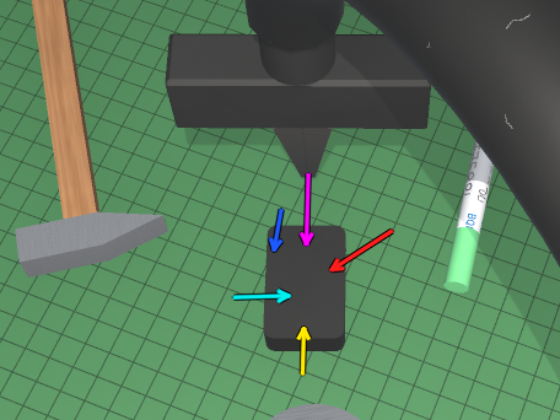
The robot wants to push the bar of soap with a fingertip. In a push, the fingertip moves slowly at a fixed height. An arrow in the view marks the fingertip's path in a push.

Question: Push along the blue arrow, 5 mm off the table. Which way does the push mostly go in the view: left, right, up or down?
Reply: down

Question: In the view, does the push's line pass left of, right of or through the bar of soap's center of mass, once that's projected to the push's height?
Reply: Left of it

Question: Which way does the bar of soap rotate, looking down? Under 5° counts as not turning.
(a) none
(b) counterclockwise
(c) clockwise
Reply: b
